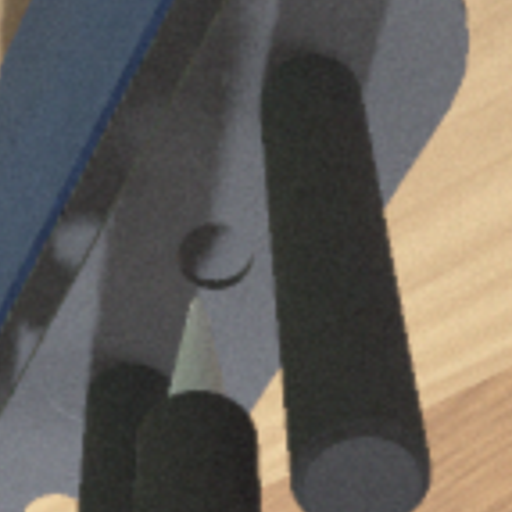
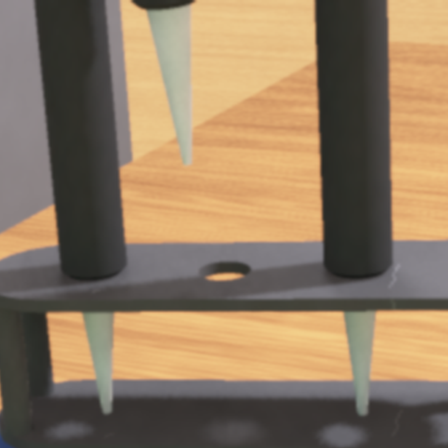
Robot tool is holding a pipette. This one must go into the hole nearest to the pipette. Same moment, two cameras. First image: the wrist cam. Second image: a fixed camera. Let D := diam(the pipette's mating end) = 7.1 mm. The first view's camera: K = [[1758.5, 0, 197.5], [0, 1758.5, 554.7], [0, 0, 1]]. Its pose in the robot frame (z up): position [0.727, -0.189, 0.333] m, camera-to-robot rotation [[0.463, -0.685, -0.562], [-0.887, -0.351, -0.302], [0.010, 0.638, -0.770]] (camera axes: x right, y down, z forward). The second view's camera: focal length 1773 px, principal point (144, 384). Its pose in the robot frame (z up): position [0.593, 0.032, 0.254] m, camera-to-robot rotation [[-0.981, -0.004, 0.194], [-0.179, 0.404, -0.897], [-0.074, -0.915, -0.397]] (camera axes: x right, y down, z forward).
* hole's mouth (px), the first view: (215, 256)
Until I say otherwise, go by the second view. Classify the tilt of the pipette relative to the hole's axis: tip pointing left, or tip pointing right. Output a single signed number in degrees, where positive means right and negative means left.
+3
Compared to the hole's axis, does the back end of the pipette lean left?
yes
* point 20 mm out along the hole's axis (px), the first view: (218, 352)
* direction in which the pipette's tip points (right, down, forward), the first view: [0.00, -0.59, 0.81]
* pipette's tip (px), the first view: (197, 303)
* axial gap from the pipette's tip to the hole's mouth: 20 mm
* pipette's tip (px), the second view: (187, 163)
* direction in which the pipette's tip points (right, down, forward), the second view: [0.13, 0.90, 0.42]
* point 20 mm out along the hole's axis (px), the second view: (217, 153)
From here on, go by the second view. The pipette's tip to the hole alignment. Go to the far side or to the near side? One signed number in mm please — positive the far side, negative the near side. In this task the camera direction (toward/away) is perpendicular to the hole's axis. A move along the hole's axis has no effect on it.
+4
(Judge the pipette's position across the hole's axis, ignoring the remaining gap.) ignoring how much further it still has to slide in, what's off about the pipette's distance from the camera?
it's too close
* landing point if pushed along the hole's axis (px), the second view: (195, 280)
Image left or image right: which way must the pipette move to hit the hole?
Image right
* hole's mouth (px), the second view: (224, 270)
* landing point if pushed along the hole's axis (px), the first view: (196, 211)
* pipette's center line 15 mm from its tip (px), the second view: (176, 71)
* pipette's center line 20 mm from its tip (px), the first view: (197, 403)
